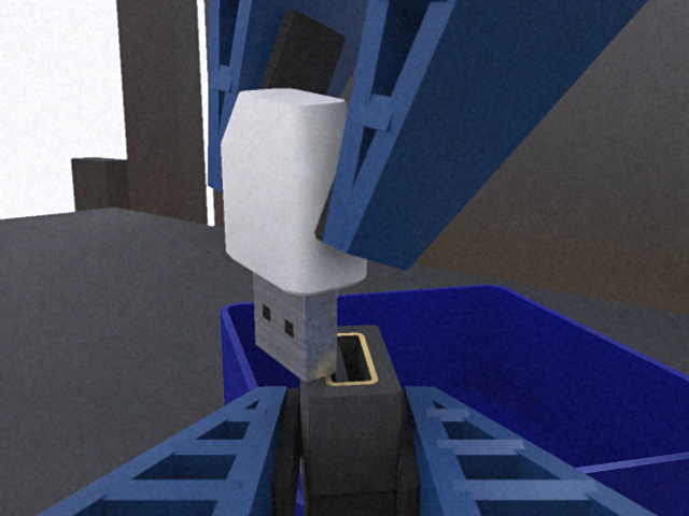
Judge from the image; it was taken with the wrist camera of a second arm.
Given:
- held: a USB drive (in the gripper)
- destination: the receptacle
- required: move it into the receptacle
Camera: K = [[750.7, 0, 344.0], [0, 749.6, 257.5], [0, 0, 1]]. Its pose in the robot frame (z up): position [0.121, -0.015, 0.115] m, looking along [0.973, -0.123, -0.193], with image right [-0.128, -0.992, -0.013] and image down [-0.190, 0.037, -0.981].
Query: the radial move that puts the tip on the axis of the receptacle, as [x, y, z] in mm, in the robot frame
[-0.1, -6.2, 0.0]
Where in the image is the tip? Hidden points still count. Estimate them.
[294, 358]
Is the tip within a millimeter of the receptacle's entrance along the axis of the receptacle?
yes
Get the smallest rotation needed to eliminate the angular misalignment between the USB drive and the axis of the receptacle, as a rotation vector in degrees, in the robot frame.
[0, 0, 0]
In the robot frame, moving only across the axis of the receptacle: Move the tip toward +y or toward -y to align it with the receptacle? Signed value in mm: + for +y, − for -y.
-6.2
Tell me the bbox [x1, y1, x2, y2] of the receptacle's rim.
[322, 335, 372, 383]
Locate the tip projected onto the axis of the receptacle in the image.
[346, 356]
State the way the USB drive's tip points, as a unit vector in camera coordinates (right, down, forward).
[-0.01, 0.94, 0.34]
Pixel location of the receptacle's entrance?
[346, 357]
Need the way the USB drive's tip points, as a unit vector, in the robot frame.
[0.15, 0.00, -0.99]
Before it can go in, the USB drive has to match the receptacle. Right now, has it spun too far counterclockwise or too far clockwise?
counterclockwise
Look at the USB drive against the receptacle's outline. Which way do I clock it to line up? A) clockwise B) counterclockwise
A
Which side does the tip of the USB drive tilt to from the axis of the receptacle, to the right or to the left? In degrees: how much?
0°
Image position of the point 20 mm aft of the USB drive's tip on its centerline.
[292, 199]
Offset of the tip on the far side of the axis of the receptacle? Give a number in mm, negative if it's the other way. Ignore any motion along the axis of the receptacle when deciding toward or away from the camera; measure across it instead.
-0.5
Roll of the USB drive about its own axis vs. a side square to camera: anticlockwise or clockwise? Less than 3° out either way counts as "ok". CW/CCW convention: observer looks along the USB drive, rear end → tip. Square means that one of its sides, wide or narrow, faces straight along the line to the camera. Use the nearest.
anticlockwise
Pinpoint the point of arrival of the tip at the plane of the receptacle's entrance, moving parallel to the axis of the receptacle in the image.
[294, 360]
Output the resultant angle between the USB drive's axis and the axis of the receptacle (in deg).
0
